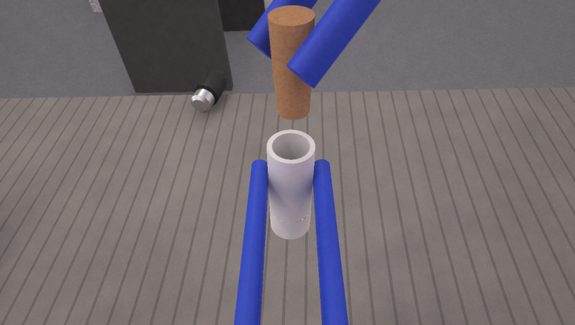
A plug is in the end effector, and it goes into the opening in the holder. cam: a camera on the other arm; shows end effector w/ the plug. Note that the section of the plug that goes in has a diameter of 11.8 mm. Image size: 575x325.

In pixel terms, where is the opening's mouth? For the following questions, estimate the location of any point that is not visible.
(291, 145)
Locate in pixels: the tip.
(293, 110)
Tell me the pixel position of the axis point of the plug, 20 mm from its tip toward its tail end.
(292, 53)
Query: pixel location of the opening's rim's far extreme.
(291, 133)
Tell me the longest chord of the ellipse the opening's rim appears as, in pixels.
38 px
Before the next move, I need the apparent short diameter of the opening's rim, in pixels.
26 px
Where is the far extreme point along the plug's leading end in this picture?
(293, 100)
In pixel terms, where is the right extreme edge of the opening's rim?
(310, 146)
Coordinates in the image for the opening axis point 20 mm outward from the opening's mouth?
(291, 96)
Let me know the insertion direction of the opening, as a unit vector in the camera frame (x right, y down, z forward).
[0.00, 0.69, 0.72]
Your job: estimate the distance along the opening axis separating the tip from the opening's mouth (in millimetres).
10.7 mm
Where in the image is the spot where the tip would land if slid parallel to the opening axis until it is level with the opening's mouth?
(293, 134)
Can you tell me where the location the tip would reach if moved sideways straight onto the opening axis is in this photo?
(291, 121)
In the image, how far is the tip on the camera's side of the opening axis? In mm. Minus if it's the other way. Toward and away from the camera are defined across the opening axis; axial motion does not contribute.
-5.4
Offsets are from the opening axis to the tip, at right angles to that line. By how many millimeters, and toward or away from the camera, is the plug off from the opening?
5.4 mm away from the camera.
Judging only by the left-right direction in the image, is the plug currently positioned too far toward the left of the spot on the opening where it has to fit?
No
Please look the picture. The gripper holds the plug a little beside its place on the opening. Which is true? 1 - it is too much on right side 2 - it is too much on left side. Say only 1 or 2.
1
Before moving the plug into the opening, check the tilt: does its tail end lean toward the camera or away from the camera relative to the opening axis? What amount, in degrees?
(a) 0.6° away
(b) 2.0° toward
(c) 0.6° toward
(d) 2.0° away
d
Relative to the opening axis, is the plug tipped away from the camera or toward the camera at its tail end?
away
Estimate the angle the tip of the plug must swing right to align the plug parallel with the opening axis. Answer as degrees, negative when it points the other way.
-1.7
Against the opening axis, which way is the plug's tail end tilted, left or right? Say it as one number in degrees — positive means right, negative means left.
-1.7
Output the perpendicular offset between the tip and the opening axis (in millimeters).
5.5 mm
